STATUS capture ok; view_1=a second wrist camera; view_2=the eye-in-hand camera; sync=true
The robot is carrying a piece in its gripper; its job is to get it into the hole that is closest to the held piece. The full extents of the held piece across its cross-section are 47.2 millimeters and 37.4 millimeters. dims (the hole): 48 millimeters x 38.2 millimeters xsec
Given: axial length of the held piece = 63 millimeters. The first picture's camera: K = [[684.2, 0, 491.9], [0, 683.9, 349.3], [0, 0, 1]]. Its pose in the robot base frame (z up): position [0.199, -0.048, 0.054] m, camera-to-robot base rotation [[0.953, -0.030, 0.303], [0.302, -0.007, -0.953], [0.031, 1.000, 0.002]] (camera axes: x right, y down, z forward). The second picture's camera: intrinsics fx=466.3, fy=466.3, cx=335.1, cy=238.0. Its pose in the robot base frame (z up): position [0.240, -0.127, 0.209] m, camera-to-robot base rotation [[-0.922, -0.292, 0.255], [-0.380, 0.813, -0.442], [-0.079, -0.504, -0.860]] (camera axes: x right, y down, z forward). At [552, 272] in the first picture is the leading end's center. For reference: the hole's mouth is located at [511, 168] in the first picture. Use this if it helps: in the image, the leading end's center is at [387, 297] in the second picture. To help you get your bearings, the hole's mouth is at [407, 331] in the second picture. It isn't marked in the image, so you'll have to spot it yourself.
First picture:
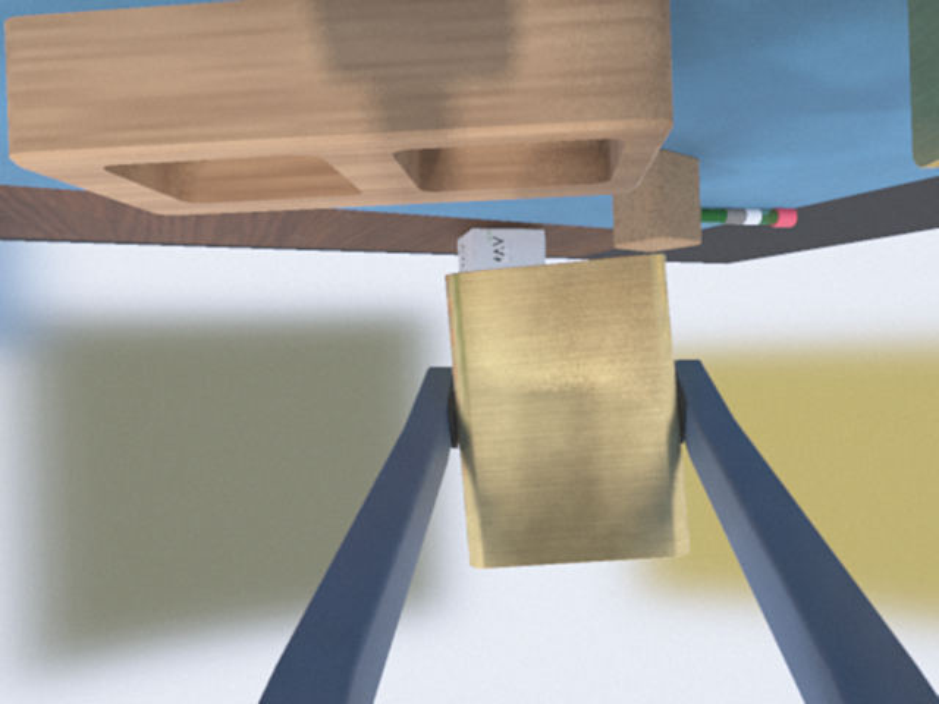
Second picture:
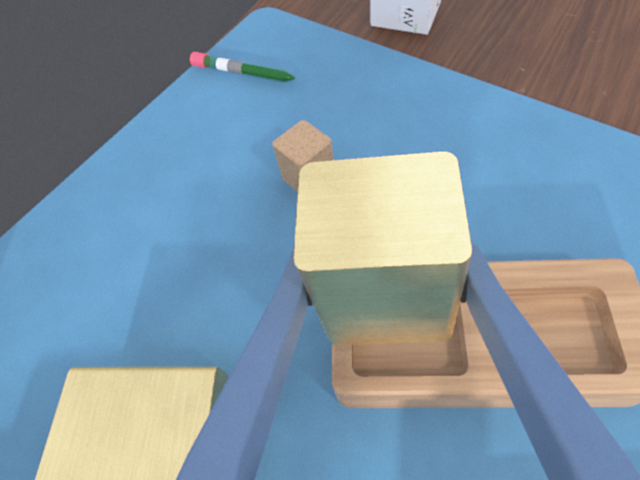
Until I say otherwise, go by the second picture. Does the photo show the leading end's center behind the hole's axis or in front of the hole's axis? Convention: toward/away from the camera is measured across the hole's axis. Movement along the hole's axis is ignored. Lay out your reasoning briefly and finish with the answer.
The second picture: leading end at [387, 297], hole at [407, 331]
The first picture: leading end at [552, 272], hole at [511, 168]
Let g be the gap along the axis, d the offset away from the second picture's camera, and s the offset to the right in the second picture
s ≈ -9.5 mm
In the second picture it looks 11.5 mm out along the axis: 0.33 g + 0.94 d + 0.07 s = 11.5
In the first picture it looks 23.9 mm out along the axis: 0.97 g + 0.25 d - 0.03 s = 23.9
Solving: g = 23.1 mm, d = 4.8 mm
Answer: behind

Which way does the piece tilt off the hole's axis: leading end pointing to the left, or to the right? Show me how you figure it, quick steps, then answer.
Leading end at [387, 297]
50 mm back along its center line: [381, 231]
If it were straight, that would be at [390, 232]
The difference has a component of 9.1 px to the left
At about 3.3 px/mm, that's 9.1 / 3.3 = 2.8 mm
Its rear end leans asin(2.8 / 50) = 3° that way, so its leading end points to the right
Answer: right

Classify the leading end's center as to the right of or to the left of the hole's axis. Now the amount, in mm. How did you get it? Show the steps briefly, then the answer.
Leading end at [387, 297], hole at [407, 331]
Gap along the axis ≈ 23.2 mm
Pushed straight in, it lands at [386, 318]
Its miss has a component of 22.1 px to the left
Scale that way ≈ 2.32 px/mm
Offset = 22.1 / 2.32 = 9.5 mm
Answer: left, 9.5 mm

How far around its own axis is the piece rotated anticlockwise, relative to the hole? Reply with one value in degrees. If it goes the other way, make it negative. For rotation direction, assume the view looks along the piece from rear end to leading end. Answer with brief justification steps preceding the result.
Across its leading end, its midline runs from [328, 300] to [448, 295]
Matched to the hole, that would run from [328, 300] to [448, 295]
So it's rolled about 0°
Answer: 0
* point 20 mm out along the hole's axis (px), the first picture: [513, 256]
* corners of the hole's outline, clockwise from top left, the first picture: [388, 150], [628, 137], [609, 183], [421, 192]
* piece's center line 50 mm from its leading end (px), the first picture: [570, 483]
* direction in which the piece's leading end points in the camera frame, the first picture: [-0.09, -1.00, -0.01]
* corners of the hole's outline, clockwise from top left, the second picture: [351, 292], [458, 289], [469, 375], [352, 376]
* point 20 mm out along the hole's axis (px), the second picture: [410, 314]
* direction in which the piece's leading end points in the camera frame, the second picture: [0.13, 0.51, 0.85]
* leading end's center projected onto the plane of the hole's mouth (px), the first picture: [549, 173]
